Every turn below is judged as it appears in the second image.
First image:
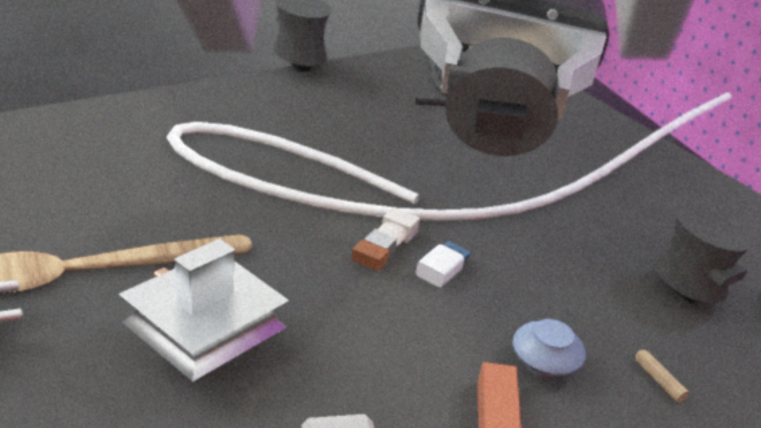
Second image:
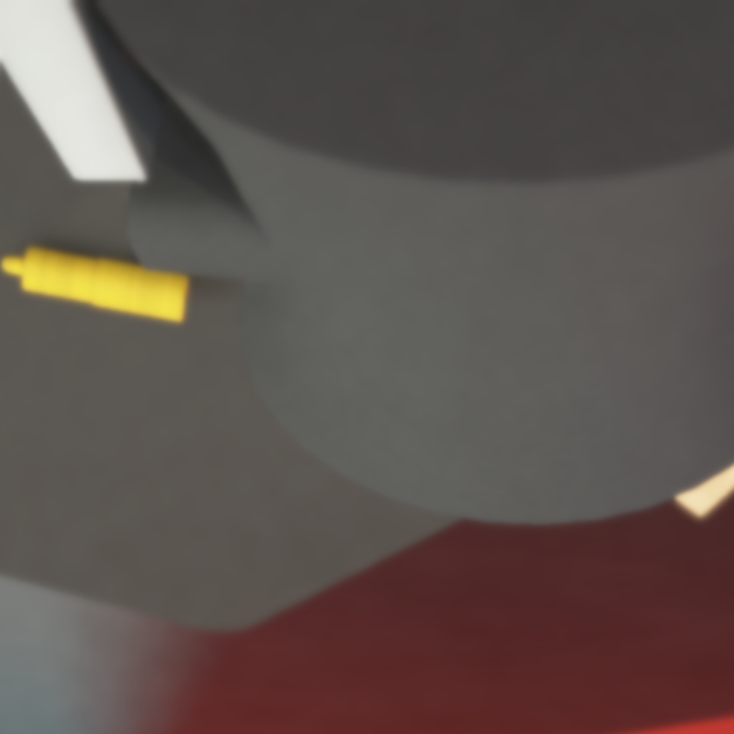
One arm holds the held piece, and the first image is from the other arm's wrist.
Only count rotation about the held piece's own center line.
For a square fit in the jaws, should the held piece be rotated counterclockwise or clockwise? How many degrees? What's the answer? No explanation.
6 deg counterclockwise
